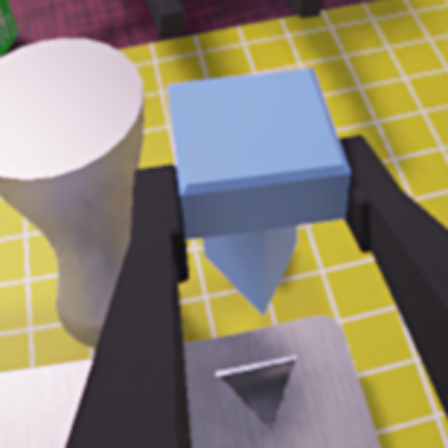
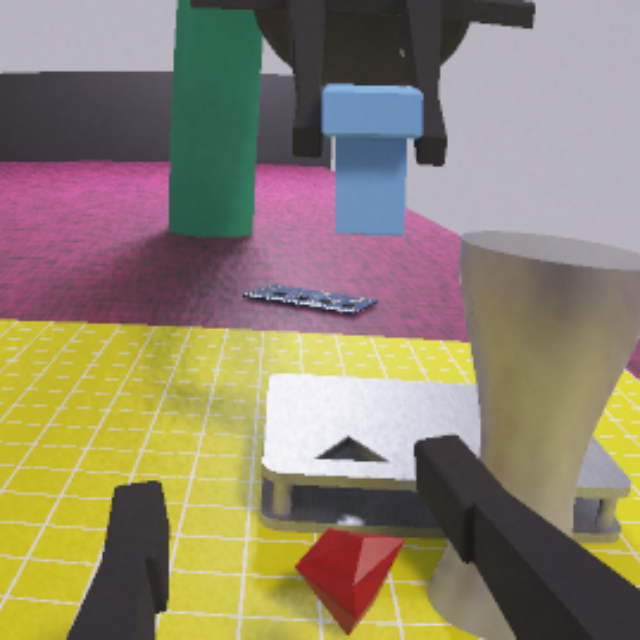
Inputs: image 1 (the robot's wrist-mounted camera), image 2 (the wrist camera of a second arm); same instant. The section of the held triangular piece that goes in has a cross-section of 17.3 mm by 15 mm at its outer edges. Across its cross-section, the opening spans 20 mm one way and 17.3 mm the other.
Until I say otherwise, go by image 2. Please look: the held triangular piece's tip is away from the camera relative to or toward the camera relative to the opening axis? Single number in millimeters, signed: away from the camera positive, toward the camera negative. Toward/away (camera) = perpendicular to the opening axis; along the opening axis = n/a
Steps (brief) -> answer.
Image 2: leading end at (368, 231), opening at (351, 451)
Image 1: leading end at (254, 272), opening at (261, 386)
Let g be the gap along the axis, d the offset away from image 2's camera, and s the offset to the right in image 2
s ≈ -0.2 mm
In image 2 it looks 55.8 mm out along the axis: 0.92 g + 0.38 d = 55.8
In image 1 it looks 20.7 mm out along the axis: 0.39 g - 0.92 d - 0.04 s = 20.7
Solving: g = 59.5 mm, d = 2.7 mm
So: 2.7
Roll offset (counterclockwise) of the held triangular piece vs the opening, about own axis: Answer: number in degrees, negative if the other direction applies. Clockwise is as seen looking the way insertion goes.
-3
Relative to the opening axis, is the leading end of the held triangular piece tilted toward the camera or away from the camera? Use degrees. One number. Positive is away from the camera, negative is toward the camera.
4
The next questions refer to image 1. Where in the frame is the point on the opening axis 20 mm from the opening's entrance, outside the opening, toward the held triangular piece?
(258, 352)
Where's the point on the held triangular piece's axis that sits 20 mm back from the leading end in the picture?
(254, 198)
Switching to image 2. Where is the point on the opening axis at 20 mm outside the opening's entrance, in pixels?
(358, 381)
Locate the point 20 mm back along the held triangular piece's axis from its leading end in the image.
(370, 153)
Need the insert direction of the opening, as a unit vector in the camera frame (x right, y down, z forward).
[-0.03, 0.94, 0.34]
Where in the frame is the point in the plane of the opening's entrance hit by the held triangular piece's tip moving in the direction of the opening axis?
(351, 447)
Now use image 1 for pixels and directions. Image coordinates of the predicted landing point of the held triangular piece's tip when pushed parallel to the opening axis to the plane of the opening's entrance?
(262, 396)
